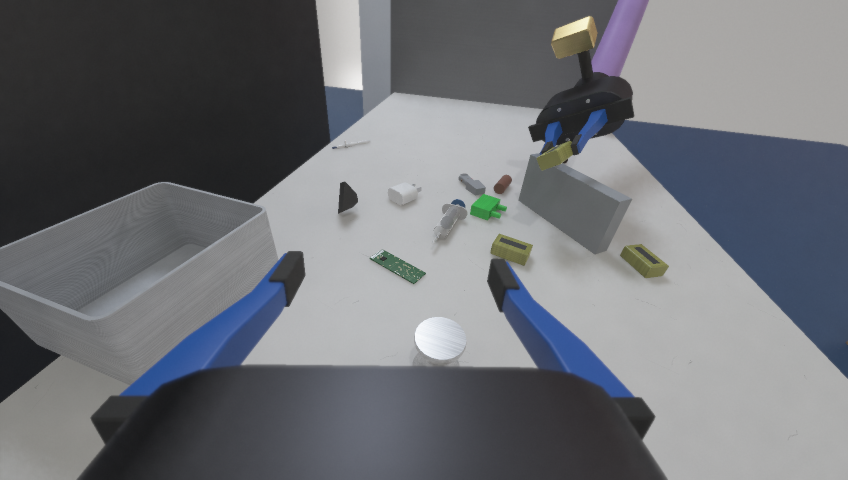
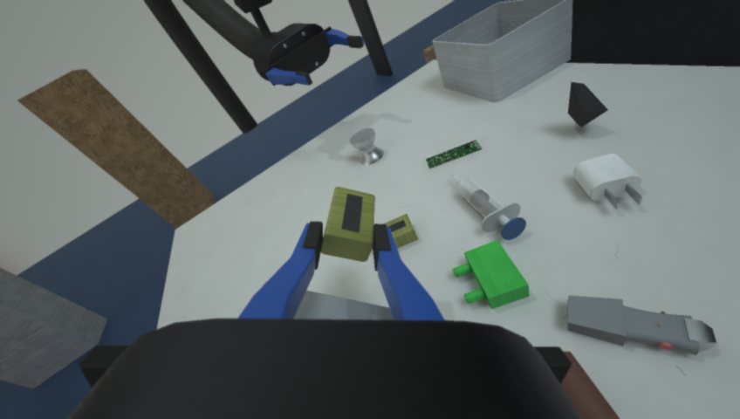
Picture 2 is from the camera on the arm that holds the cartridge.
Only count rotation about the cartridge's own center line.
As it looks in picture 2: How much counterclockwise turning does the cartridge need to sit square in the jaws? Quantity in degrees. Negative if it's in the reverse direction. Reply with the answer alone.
10

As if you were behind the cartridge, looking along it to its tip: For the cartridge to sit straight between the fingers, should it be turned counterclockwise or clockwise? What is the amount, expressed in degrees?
Counterclockwise, 10 degrees
